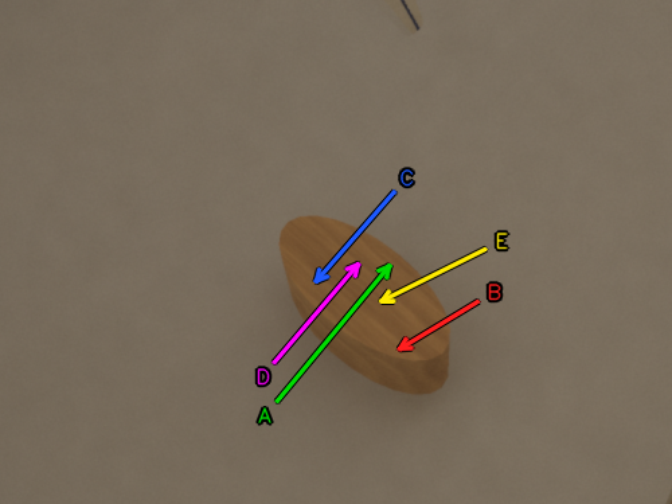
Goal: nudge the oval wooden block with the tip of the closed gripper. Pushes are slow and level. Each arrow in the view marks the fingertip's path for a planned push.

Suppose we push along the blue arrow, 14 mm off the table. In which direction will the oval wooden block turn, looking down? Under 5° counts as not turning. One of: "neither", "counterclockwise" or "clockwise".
counterclockwise
